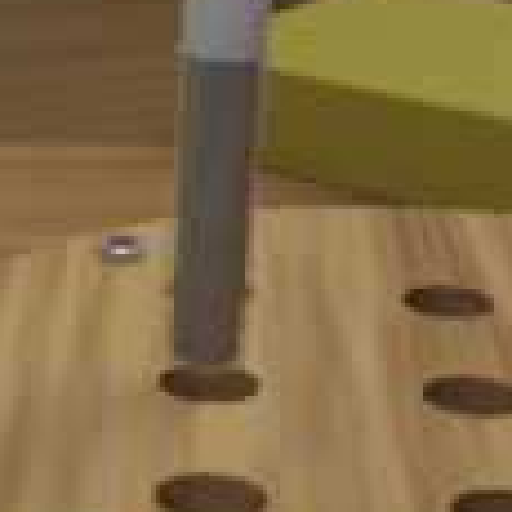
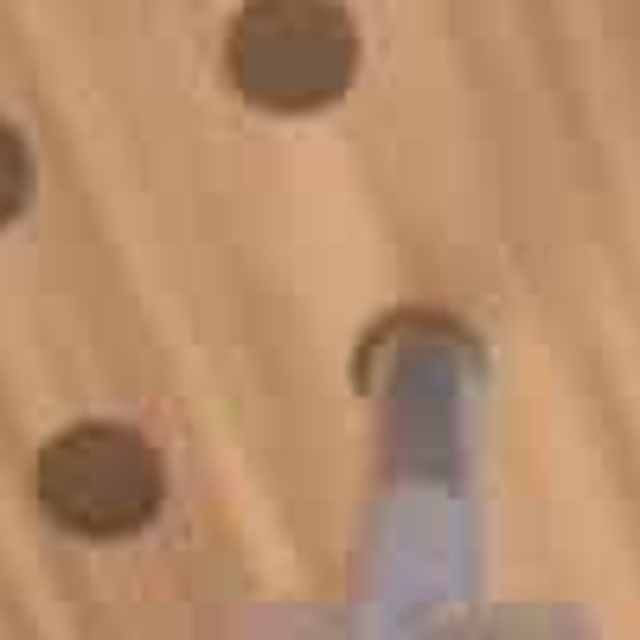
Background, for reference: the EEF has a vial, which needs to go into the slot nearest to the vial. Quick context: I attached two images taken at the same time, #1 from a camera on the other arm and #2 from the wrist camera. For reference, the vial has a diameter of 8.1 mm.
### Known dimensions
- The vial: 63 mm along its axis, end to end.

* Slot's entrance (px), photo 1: (209, 383)
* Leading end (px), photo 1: (204, 362)
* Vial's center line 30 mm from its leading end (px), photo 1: (223, 66)
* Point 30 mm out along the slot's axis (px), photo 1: (223, 91)
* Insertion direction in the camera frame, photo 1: [-0.01, 0.96, 0.30]
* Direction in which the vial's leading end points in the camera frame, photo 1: [-0.03, 0.96, 0.26]
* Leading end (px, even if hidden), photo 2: (424, 376)
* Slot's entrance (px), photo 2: (416, 367)
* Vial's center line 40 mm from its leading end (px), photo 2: (415, 600)
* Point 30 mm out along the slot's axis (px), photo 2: (409, 504)
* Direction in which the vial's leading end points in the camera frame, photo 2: [0.00, -0.25, 0.97]
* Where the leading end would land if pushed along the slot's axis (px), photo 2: (424, 367)
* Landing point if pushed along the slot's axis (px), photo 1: (203, 381)
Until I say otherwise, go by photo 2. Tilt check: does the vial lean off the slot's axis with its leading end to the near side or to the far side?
Near side
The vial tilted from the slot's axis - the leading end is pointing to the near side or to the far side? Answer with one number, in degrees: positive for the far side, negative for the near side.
-2
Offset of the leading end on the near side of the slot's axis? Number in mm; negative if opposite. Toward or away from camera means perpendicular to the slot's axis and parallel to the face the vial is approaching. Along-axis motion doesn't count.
0.0
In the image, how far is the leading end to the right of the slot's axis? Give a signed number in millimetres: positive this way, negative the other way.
0.6
